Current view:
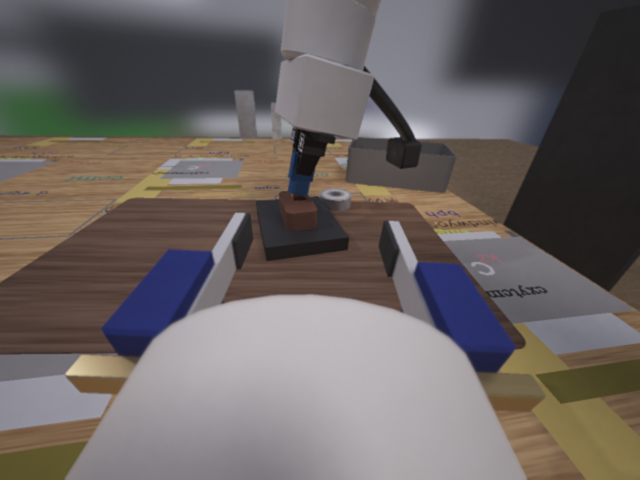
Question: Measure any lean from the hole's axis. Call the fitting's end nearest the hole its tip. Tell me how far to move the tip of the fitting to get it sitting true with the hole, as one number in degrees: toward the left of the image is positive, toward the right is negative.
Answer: -11°

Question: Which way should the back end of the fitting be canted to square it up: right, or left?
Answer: It should be canted left.

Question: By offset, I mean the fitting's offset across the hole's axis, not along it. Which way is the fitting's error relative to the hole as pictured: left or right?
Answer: Left

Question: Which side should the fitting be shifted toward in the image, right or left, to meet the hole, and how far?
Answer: Right, 3.2 mm

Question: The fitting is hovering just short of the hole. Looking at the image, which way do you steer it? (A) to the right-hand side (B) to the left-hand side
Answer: A
